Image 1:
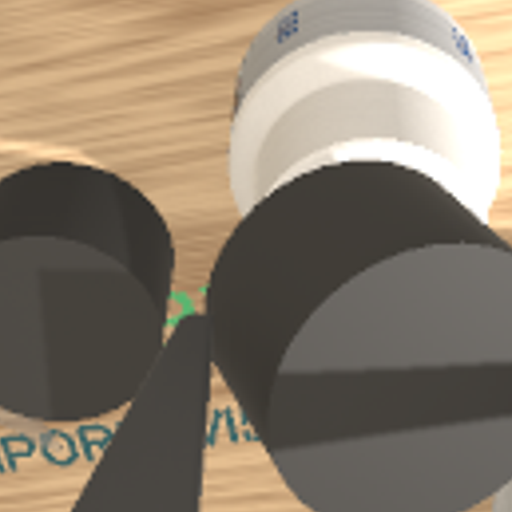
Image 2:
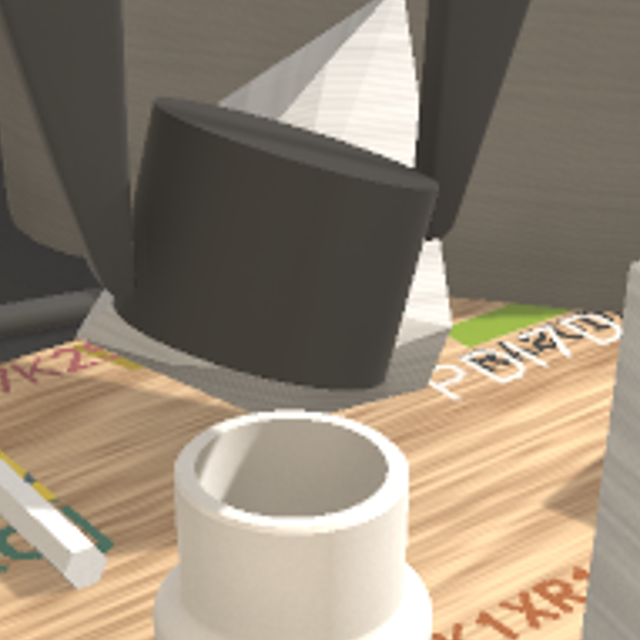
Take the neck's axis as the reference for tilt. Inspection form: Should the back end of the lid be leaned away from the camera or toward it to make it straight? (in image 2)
The back end should be leaned 14° toward the camera.
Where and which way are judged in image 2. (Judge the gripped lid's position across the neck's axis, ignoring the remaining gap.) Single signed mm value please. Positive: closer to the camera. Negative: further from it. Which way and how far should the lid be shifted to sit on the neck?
1
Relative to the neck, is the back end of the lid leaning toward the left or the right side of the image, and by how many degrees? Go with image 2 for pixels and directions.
Toward the right side, 15 degrees
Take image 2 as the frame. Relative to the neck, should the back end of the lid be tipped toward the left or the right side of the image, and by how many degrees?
Toward the left side, 15 degrees
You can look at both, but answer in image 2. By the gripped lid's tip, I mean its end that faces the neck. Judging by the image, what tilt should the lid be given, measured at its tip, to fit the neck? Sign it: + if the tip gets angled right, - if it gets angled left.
15°
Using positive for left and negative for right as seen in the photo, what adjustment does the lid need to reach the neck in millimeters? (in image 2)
-5 mm
